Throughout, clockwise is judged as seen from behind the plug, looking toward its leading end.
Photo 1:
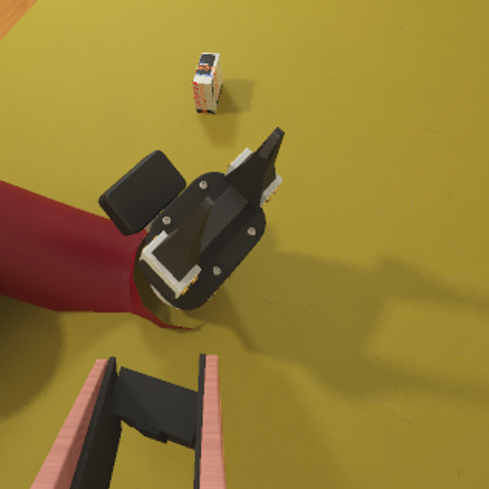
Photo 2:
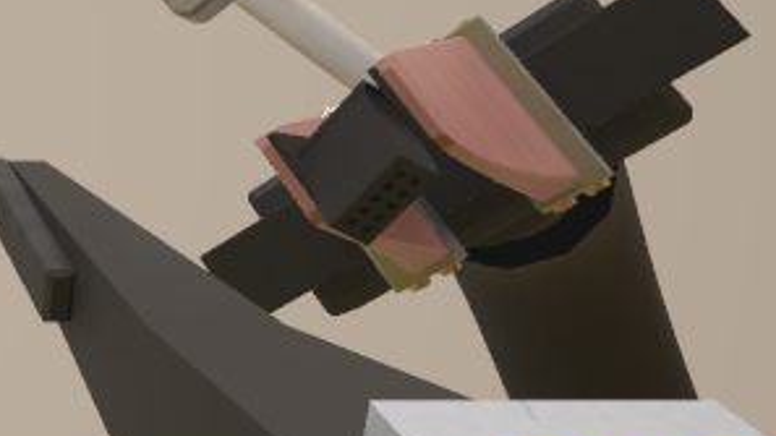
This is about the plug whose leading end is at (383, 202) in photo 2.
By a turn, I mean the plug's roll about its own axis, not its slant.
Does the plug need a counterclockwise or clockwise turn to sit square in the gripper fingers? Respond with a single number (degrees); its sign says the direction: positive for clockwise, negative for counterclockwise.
-18.0

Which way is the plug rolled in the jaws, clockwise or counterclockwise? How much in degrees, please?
18.0 deg clockwise
